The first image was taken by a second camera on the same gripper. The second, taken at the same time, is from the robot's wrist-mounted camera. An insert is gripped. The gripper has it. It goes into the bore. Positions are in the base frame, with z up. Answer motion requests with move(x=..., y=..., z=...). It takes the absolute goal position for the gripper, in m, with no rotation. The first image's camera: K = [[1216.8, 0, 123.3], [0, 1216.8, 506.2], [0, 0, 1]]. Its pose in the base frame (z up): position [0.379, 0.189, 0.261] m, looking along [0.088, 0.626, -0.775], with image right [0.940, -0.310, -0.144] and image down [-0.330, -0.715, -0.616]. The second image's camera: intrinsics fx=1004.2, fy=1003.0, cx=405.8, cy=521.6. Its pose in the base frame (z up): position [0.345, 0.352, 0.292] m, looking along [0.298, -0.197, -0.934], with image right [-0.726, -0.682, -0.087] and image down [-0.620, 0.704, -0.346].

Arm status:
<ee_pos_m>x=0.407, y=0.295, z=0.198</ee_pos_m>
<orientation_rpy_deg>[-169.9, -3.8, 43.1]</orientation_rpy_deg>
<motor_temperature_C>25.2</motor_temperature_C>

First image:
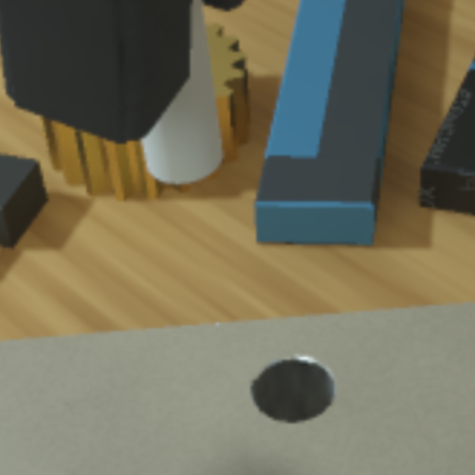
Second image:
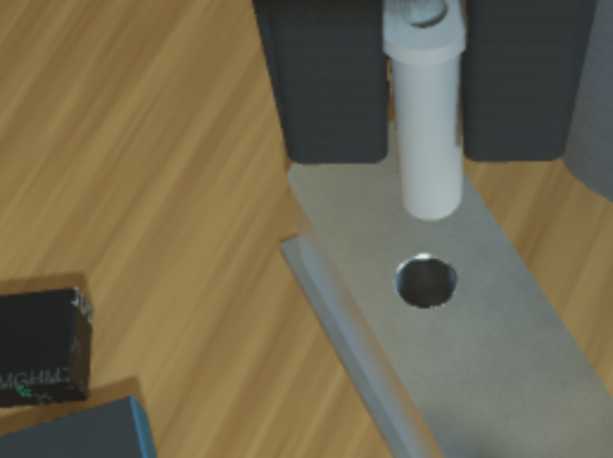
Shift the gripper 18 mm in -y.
move(x=0.407, y=0.277, z=0.198)
